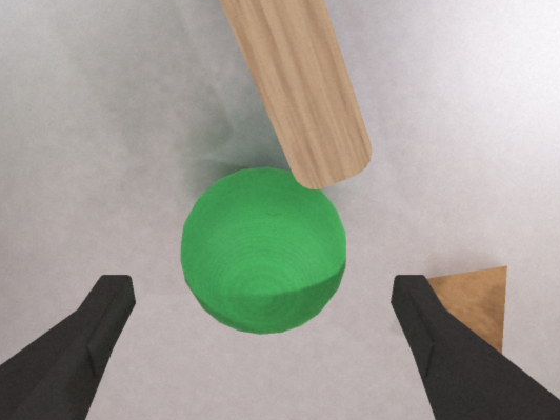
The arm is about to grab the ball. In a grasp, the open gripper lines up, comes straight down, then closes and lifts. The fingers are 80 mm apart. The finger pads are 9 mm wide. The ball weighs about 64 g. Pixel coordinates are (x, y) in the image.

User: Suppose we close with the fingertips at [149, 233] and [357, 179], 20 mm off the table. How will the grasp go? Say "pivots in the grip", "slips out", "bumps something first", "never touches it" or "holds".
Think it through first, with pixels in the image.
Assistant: Way in: clear.
The fingers overlap it by 37 mm from their tips.
Width at the pads: 55 mm
Once gripped, the pads press on it about 15° from head-on.
Weight: about 64 g
Center of mass: [264, 249], 14 mm horizontally from the middle of where it's gripped
The pads can hold that.
Answer: holds
